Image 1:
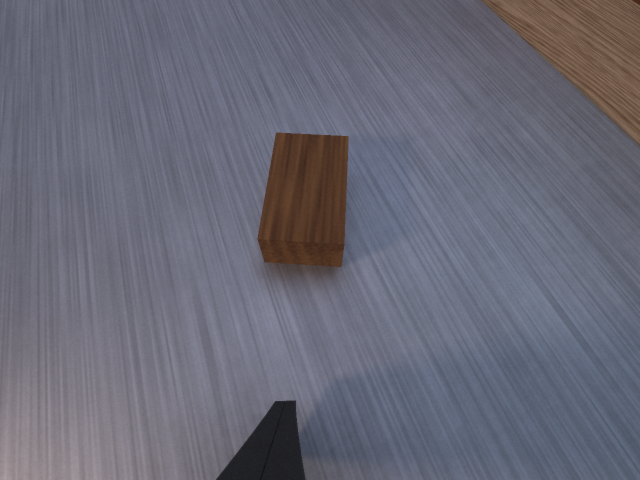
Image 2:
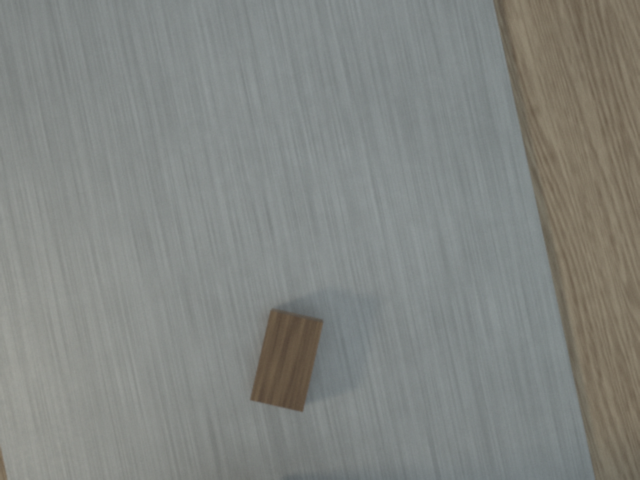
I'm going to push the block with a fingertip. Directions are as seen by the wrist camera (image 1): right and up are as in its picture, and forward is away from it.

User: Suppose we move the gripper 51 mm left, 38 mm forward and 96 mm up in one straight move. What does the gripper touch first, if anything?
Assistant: Nothing
